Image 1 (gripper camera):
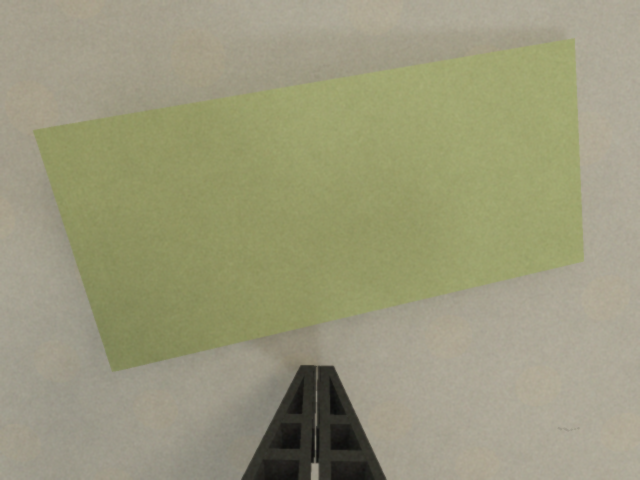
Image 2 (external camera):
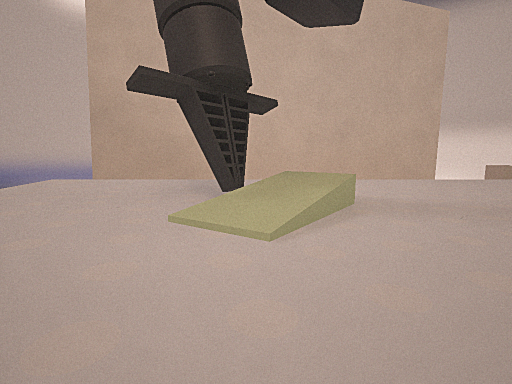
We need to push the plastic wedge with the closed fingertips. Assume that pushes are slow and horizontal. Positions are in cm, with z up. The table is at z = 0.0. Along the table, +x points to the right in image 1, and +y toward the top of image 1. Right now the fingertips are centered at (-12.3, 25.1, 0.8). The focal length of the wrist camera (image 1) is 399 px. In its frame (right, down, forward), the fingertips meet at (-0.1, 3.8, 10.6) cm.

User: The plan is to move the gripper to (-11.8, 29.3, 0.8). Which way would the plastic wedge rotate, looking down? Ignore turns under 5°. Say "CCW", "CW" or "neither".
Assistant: CCW

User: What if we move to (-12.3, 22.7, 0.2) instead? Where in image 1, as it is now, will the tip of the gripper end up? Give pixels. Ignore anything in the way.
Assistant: (317, 447)
